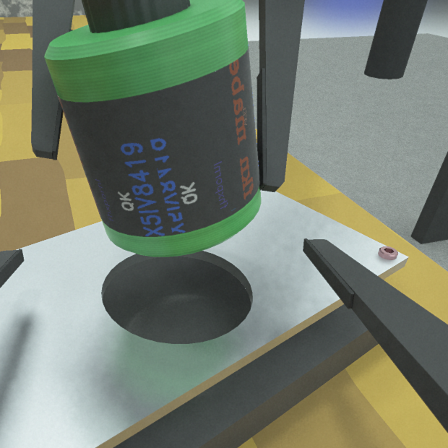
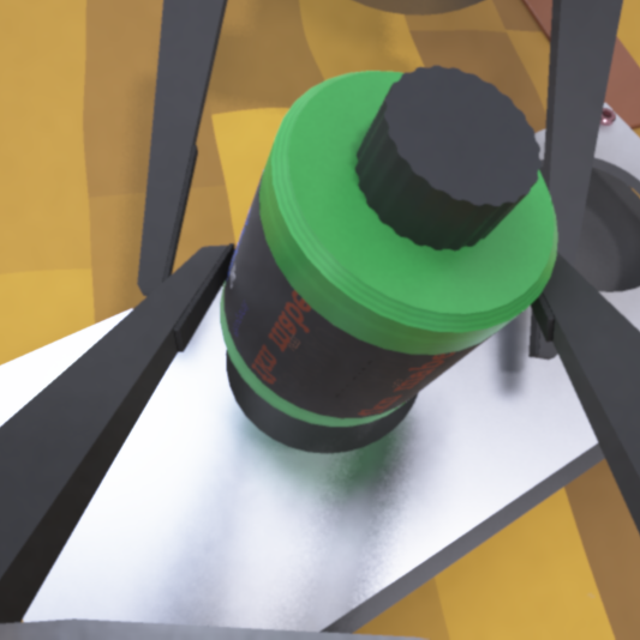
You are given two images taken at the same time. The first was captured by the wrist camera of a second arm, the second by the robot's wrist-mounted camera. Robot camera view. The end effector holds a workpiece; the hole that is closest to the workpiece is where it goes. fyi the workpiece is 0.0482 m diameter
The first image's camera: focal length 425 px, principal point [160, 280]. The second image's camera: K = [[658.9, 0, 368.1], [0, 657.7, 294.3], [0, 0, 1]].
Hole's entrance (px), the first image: [176, 288]
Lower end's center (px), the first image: [182, 214]
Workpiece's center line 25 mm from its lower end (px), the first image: [165, 135]
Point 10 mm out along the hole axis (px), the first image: [177, 265]
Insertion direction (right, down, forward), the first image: [-0.01, 0.79, 0.62]
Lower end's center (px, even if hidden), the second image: [328, 322]
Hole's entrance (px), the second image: [326, 355]
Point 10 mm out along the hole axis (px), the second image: [329, 339]
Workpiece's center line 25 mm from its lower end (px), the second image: [366, 269]
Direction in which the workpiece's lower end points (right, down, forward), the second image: [-0.34, 0.44, 0.83]
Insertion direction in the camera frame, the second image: [-0.12, 0.48, 0.87]
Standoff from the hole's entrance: 0.027 m
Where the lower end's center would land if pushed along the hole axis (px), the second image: [321, 368]
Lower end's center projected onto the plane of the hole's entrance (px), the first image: [179, 282]

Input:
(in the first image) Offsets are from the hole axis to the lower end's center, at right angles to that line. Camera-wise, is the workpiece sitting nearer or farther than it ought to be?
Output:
farther
